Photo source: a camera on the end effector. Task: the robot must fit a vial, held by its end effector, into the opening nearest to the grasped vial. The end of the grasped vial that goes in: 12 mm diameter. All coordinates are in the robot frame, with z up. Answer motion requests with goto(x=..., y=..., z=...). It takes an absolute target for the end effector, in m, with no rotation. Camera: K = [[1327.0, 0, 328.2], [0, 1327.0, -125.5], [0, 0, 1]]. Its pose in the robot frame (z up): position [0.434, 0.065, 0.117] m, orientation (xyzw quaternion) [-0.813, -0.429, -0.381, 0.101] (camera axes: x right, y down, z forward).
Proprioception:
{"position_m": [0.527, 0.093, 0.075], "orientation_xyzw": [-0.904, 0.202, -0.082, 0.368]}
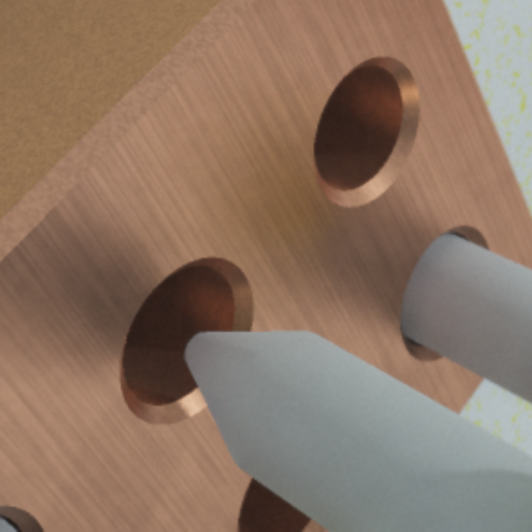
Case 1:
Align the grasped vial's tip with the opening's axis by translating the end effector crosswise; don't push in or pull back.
goto(x=0.527, y=0.093, z=0.075)
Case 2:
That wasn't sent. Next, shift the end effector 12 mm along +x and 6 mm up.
goto(x=0.539, y=0.093, z=0.081)
